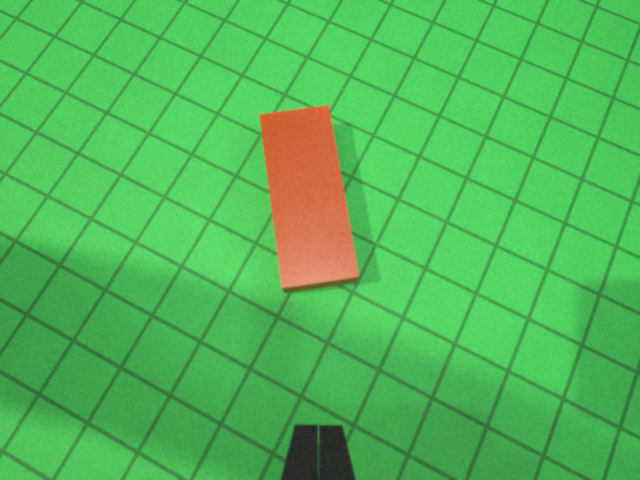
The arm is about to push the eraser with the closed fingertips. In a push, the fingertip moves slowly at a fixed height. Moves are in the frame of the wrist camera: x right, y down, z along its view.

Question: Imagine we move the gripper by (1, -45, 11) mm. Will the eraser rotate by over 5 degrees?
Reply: No

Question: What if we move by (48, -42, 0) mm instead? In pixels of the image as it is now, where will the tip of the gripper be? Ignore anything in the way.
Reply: (493, 289)

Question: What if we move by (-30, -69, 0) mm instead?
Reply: (209, 188)

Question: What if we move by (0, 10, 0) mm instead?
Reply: (318, 478)
